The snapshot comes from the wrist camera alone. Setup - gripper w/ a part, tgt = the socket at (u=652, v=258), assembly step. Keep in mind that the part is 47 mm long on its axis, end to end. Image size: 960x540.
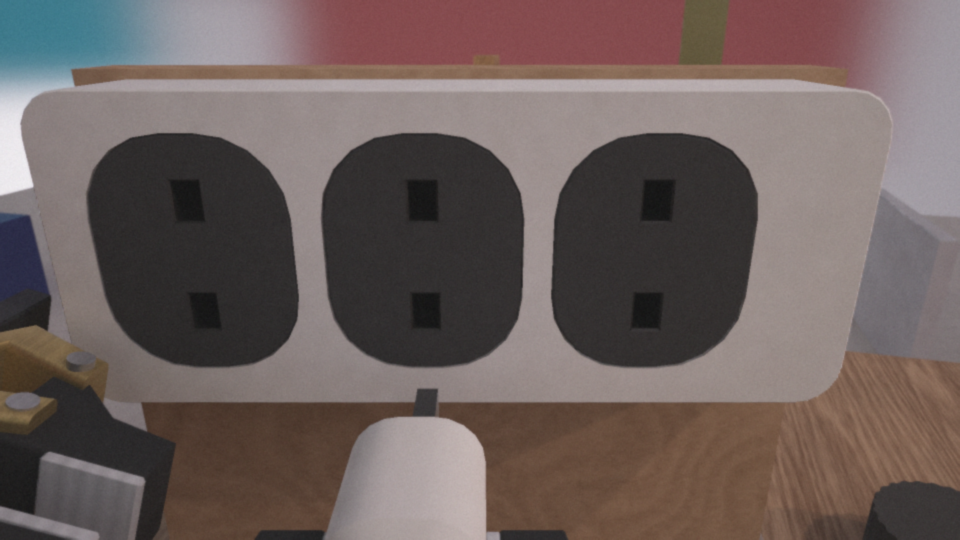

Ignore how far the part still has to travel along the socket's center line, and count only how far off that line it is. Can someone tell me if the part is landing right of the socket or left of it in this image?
It's landing left of it.
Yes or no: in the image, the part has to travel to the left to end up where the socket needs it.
No
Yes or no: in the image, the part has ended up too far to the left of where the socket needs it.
Yes
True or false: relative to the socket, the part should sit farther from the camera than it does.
False
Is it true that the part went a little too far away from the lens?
Yes
